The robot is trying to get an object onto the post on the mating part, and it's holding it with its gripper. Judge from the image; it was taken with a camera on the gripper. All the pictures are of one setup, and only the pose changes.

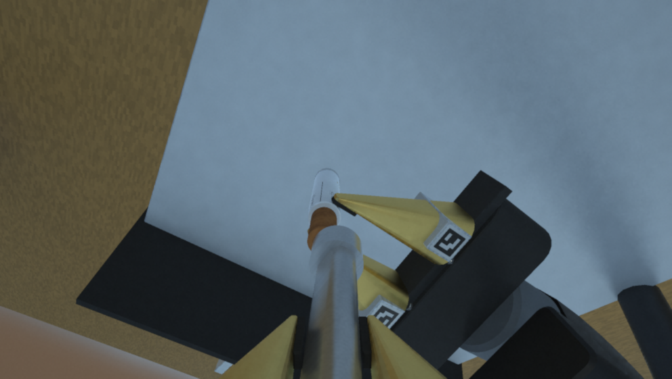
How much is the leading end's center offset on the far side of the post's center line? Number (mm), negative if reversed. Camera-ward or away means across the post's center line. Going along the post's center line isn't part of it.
1.2
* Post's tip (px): [322, 243]
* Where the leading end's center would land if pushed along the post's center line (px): [337, 246]

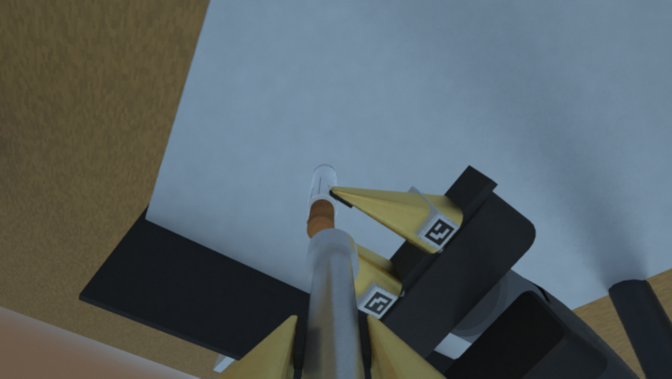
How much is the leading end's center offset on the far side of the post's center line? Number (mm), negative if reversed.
2.3
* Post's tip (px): [320, 231]
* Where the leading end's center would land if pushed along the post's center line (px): [332, 237]

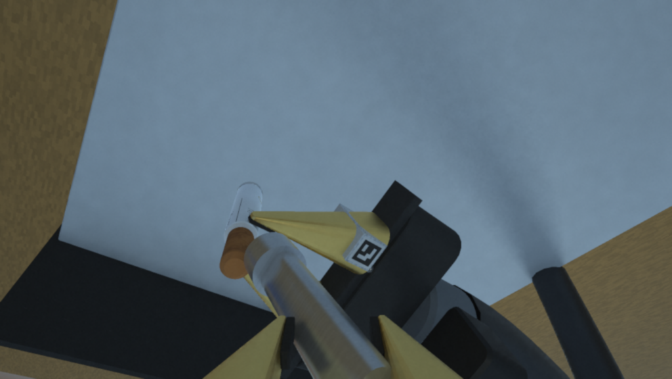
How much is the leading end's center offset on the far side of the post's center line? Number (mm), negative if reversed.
-7.6
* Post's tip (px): [234, 267]
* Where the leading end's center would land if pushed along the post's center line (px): [269, 252]

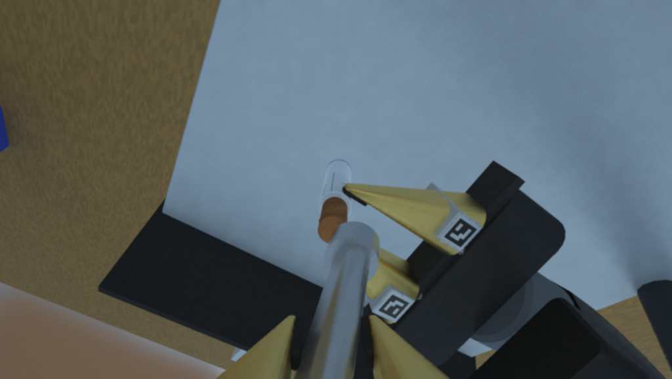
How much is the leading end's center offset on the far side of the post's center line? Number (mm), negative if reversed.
2.4
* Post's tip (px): [332, 232]
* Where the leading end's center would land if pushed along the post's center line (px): [354, 238]

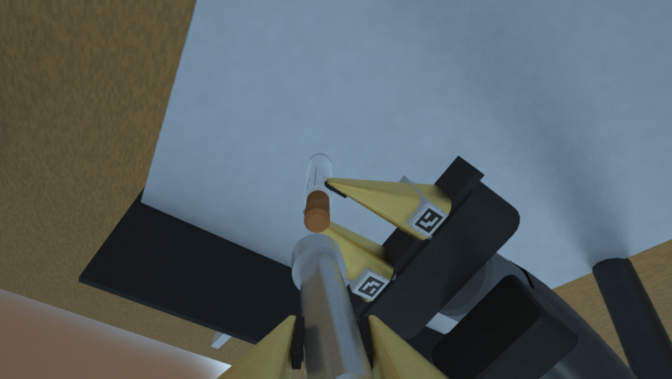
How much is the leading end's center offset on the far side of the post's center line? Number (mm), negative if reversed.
3.4
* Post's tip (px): [316, 222]
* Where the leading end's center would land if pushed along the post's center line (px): [317, 229]

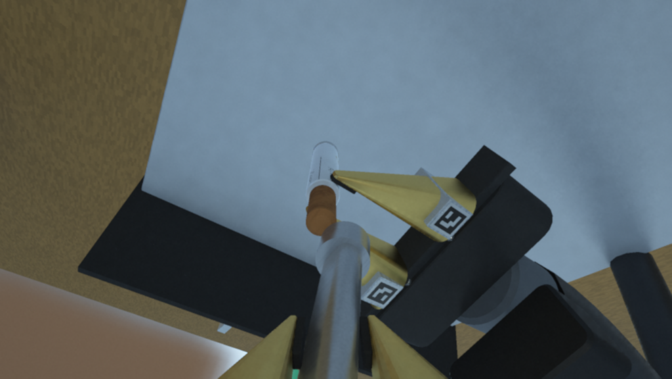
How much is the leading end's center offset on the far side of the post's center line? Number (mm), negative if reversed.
7.8
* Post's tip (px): [320, 224]
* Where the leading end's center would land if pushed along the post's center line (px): [345, 242]
